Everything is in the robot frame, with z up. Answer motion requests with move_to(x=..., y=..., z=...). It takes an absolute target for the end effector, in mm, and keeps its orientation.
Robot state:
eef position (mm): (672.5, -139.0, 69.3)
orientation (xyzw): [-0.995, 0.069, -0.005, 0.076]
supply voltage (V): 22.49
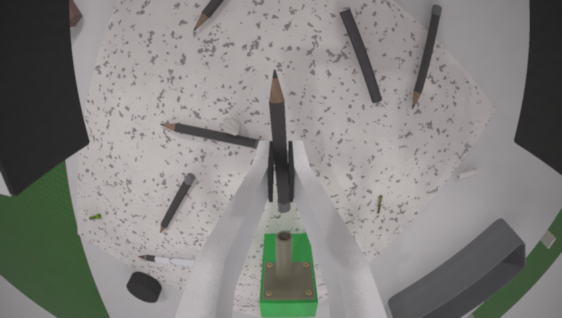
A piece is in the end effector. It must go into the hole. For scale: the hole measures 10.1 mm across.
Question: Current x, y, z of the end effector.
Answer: (672.5, -139.0, 69.3)
